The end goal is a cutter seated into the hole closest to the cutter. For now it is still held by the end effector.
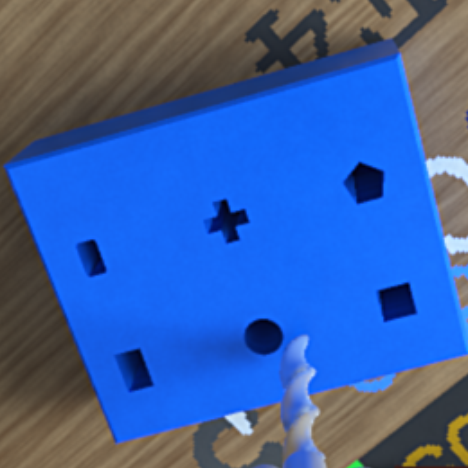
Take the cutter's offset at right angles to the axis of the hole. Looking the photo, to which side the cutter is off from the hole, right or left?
Right
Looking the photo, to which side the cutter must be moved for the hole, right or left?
Left
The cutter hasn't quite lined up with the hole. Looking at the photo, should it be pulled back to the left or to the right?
It should be pulled back to the left.
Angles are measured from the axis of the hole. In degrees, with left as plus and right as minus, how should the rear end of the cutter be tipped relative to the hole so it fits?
+3°
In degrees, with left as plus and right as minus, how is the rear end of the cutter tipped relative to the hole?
-3°
